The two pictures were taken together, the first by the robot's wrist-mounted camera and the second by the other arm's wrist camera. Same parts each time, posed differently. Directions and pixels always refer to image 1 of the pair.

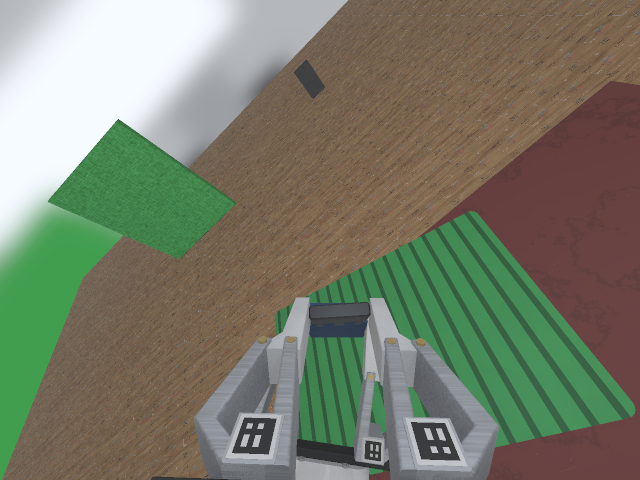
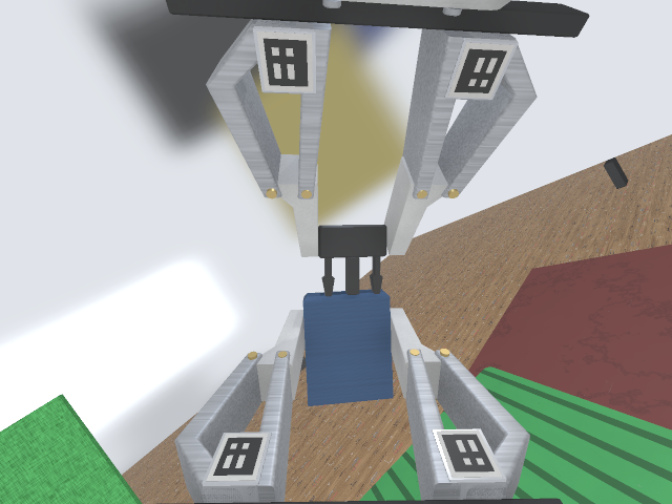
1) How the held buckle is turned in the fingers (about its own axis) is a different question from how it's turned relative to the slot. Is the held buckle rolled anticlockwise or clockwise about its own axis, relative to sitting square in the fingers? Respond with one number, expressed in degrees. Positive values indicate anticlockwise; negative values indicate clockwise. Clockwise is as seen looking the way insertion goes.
4
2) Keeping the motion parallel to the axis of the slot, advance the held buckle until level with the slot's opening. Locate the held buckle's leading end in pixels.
(338, 321)
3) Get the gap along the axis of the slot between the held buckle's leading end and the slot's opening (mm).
0.8 mm

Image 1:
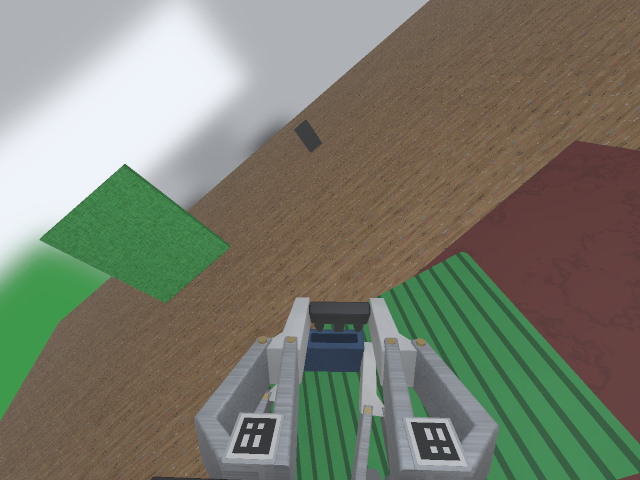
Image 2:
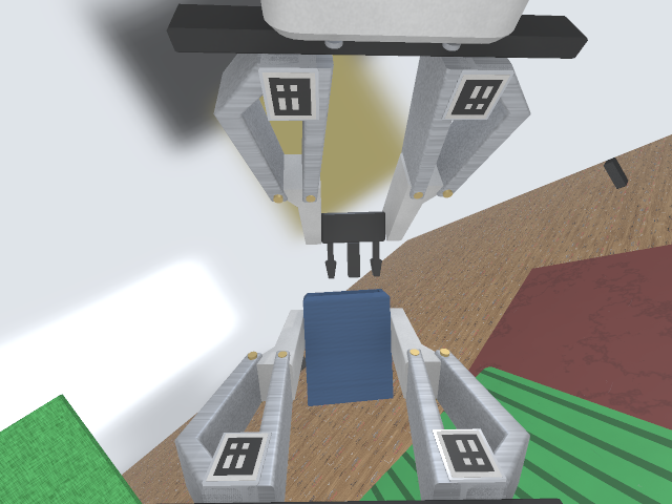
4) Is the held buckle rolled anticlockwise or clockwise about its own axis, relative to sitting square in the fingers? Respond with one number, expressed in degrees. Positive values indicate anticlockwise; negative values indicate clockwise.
0
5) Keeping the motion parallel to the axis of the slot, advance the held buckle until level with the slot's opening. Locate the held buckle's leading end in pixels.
(338, 332)
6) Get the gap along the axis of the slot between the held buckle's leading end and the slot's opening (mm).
9.5 mm

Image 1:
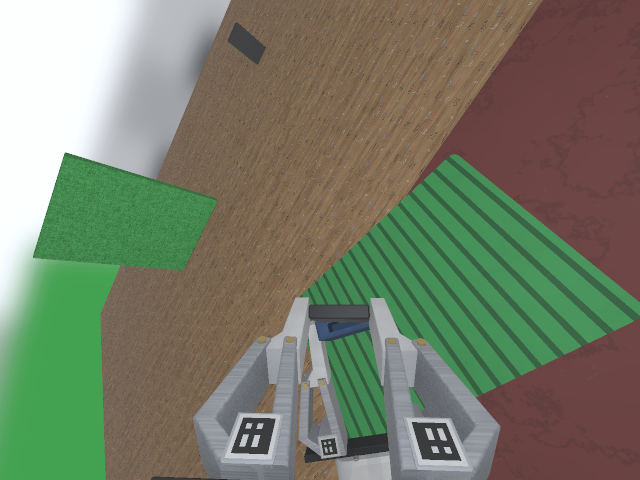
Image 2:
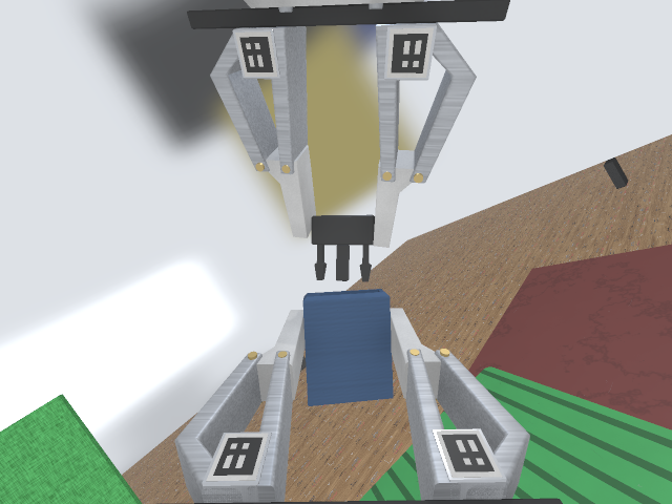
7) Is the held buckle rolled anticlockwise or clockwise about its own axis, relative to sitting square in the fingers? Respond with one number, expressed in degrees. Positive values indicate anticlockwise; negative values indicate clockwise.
-1
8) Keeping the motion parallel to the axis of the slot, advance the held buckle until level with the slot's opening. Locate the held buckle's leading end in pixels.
(344, 319)
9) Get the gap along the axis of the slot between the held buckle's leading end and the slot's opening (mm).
7.6 mm

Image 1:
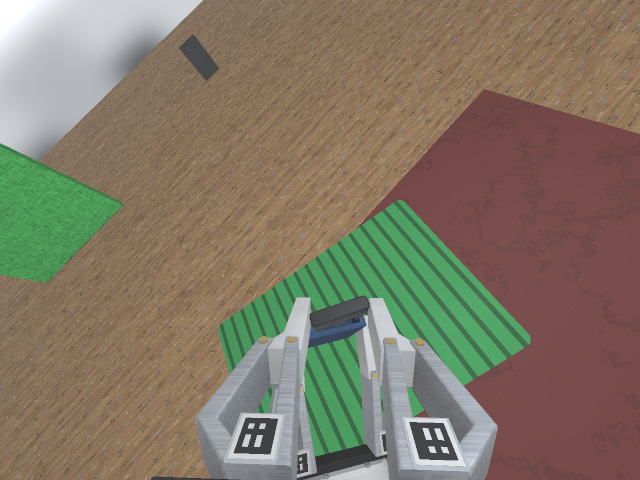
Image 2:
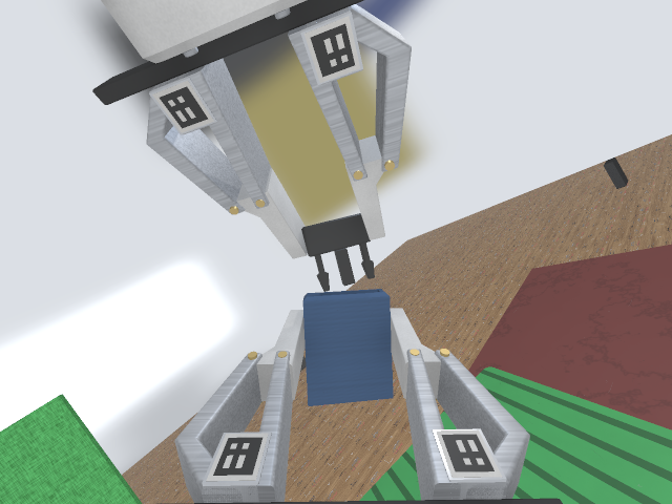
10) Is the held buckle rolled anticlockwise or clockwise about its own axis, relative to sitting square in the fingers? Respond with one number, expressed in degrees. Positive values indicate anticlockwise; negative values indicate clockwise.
19
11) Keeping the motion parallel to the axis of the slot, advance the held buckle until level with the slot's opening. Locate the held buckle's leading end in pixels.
(337, 322)
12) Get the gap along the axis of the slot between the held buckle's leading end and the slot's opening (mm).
5.6 mm
